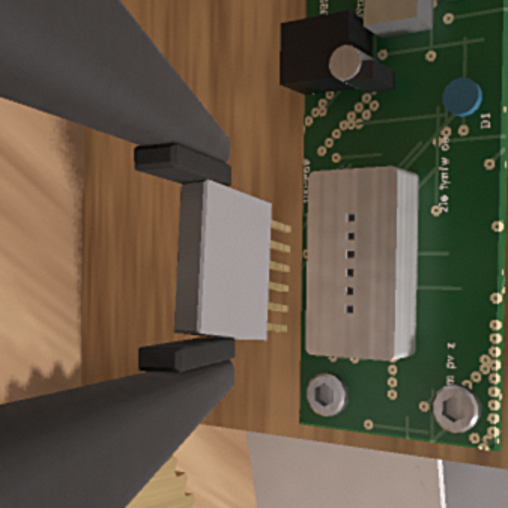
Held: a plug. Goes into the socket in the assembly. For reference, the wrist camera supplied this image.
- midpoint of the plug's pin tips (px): (286, 278)
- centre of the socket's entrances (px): (349, 263)
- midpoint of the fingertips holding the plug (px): (215, 262)
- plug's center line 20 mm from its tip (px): (192, 256)
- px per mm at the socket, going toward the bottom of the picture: 7.2
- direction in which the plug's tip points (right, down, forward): [0.55, 0.10, 0.83]
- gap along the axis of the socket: 12.8 mm
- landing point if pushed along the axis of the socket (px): (331, 278)
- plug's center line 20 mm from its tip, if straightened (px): (192, 279)

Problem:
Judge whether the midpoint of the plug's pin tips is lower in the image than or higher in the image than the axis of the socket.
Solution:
lower

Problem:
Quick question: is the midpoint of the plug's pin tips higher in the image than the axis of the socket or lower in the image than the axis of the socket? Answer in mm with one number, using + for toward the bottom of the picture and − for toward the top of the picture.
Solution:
2.2

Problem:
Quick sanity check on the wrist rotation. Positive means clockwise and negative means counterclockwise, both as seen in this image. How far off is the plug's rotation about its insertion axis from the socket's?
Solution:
-2°

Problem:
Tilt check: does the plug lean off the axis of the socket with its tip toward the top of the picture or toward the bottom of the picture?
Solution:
down

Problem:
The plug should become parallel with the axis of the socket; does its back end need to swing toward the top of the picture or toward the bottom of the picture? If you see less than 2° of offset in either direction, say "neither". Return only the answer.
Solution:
down

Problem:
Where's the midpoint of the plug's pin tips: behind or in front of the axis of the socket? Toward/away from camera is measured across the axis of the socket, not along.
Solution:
behind

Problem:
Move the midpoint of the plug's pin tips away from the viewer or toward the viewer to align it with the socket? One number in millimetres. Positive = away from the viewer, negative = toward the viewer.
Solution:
-2.8
